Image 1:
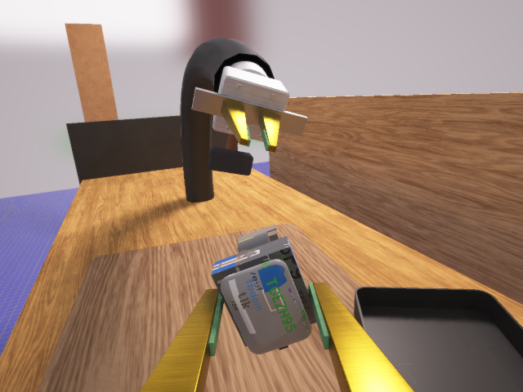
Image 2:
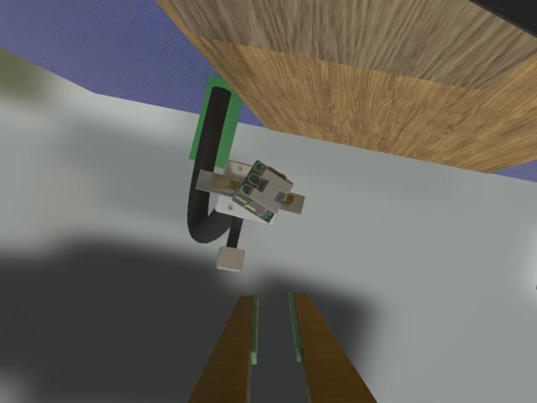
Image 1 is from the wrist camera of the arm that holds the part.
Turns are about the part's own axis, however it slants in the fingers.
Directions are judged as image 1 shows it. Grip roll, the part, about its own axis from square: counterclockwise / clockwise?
counterclockwise
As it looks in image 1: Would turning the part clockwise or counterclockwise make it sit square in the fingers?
clockwise
